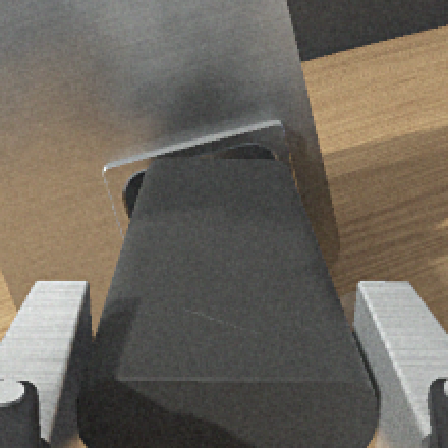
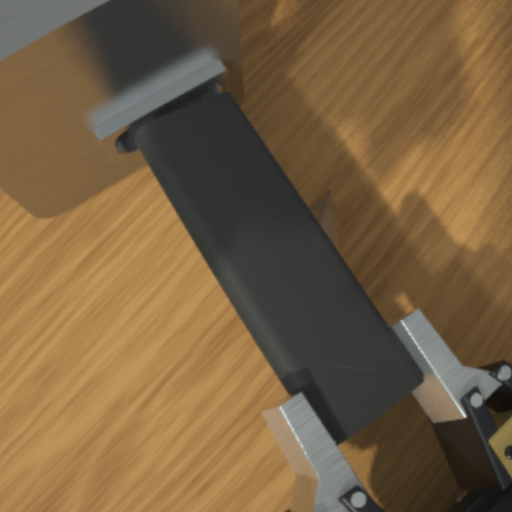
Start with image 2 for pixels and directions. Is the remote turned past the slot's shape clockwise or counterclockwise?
clockwise
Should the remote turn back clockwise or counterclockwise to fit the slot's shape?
counterclockwise
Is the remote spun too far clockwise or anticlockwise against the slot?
clockwise
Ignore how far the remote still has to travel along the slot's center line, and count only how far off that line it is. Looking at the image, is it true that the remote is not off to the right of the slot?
No
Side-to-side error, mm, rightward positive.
4.8 mm
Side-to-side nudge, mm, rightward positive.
-4.8 mm
